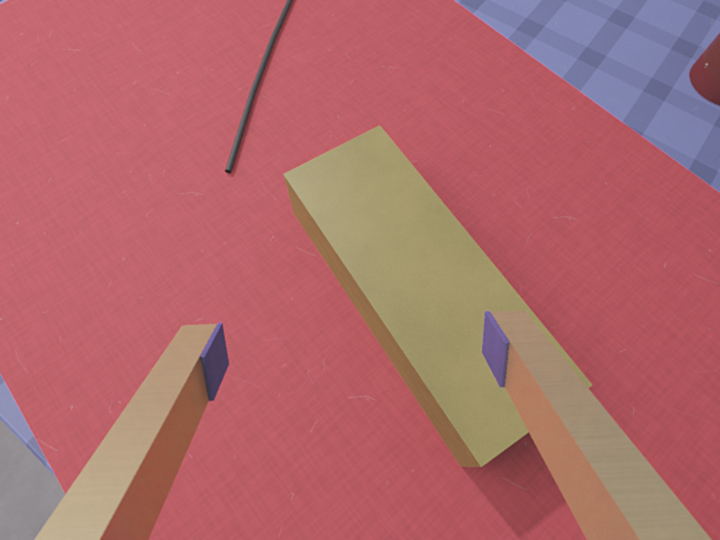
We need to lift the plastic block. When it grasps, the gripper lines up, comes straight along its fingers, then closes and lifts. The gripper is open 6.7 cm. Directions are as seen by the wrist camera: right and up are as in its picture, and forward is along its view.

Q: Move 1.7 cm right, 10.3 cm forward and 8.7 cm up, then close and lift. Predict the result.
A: The fingers miss it, and close on air.

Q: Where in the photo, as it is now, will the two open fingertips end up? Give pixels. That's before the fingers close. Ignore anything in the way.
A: (323, 130) and (460, 125)

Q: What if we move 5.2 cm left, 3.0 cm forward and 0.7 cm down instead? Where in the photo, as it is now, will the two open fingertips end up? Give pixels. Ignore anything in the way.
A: (94, 349) and (299, 340)

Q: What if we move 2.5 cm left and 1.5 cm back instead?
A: (93, 354) and (390, 341)

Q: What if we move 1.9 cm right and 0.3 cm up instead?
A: (300, 330) and (555, 319)
